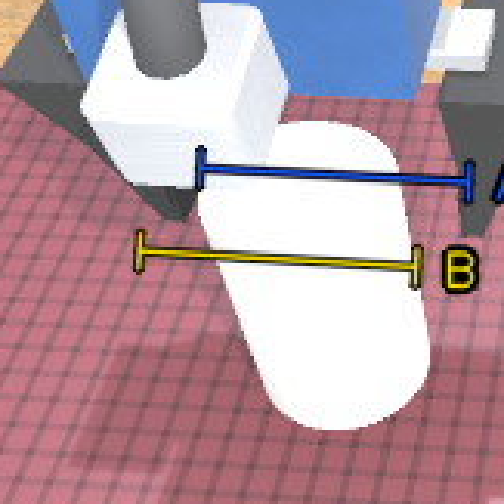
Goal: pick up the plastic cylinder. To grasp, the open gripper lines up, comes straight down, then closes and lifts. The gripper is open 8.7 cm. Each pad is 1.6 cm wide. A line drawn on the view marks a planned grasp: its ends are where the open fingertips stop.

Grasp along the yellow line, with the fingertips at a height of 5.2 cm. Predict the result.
It's held firmly, and lifts cleanly.
